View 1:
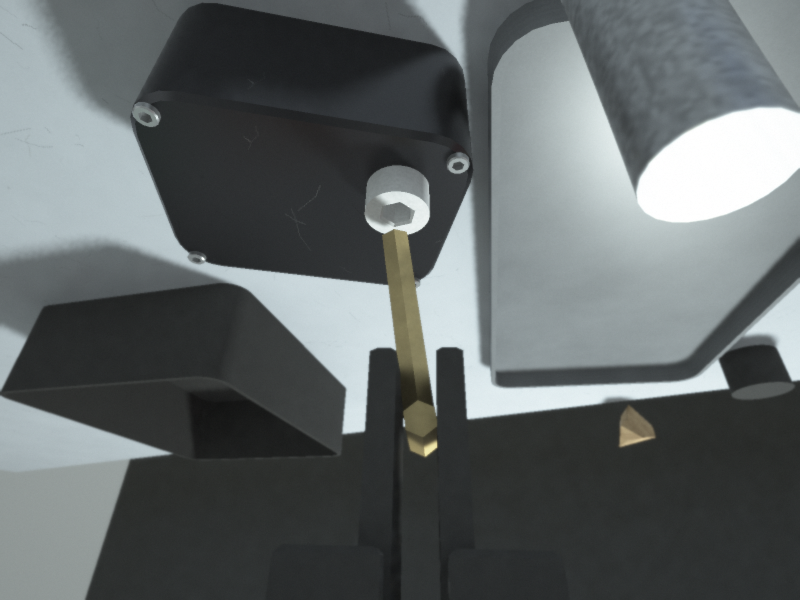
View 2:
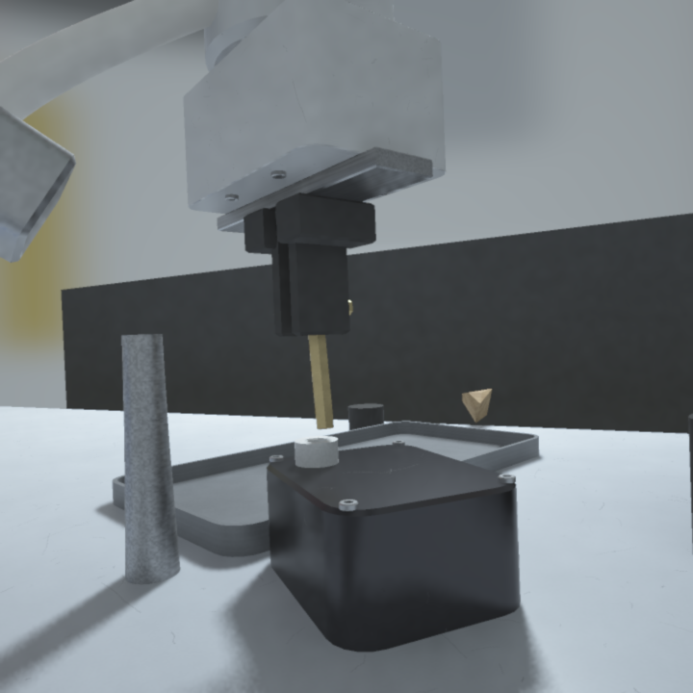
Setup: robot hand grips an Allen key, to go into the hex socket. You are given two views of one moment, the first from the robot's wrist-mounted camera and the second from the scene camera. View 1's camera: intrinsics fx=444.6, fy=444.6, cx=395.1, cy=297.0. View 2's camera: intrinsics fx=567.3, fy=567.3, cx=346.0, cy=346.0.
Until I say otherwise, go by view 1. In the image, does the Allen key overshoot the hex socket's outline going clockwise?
No.
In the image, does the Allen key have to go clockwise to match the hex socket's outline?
Yes.
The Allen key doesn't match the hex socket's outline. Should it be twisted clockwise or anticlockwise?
clockwise
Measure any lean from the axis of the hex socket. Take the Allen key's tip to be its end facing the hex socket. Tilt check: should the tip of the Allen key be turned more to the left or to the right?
right
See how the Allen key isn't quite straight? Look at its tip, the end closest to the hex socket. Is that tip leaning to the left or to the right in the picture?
Left
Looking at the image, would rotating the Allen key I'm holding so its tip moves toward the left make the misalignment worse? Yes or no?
Yes
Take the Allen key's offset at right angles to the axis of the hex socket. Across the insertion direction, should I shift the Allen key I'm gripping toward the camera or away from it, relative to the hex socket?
I should shift it toward the camera.
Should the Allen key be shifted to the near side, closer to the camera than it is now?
Yes
